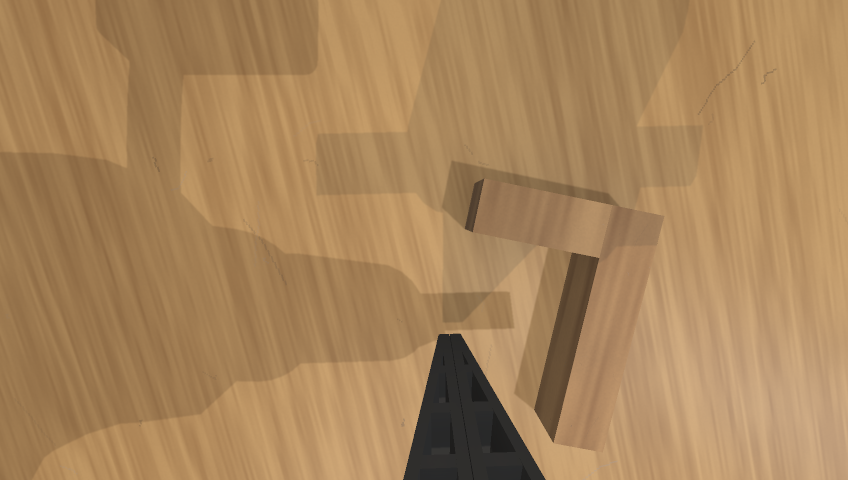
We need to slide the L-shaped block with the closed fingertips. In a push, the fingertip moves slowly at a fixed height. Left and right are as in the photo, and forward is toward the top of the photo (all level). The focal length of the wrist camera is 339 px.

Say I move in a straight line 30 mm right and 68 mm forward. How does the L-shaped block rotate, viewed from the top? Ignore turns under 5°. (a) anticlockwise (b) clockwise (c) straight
b
